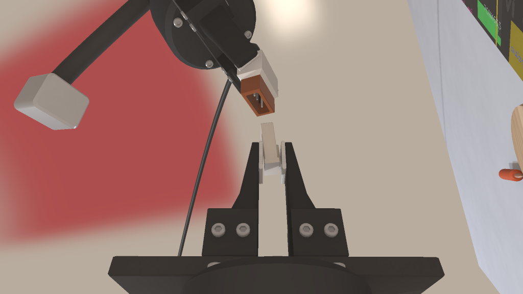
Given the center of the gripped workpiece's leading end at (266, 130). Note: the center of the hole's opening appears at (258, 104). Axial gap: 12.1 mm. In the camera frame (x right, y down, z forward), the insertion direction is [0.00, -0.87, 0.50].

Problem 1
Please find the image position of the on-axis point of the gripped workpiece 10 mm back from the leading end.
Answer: (269, 150)
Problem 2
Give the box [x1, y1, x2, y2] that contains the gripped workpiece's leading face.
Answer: [260, 121, 273, 137]
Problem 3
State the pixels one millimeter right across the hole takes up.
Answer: 2.2
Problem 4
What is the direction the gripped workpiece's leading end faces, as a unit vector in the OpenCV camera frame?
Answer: [-0.11, -0.92, 0.38]
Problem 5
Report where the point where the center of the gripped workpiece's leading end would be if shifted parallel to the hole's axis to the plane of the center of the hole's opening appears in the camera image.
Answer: (266, 108)
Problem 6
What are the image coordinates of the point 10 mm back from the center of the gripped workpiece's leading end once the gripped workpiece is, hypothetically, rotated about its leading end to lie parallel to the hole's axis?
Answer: (266, 149)
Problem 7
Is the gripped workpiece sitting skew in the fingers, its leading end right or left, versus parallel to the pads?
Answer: Left
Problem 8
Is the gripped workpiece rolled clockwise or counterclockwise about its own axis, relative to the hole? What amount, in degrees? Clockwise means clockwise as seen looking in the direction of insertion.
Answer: 22° clockwise
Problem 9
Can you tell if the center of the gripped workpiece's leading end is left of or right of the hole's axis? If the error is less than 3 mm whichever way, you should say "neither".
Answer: Right
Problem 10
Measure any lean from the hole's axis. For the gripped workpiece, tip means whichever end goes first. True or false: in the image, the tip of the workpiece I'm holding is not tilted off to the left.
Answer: False
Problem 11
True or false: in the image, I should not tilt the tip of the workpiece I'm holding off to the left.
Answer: True
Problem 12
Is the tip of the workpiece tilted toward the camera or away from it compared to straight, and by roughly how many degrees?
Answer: Toward the camera, 7°
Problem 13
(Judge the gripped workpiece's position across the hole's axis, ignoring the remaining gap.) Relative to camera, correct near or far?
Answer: Near
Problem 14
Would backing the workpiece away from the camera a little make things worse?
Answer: Yes
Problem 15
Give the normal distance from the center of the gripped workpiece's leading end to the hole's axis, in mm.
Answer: 5.1
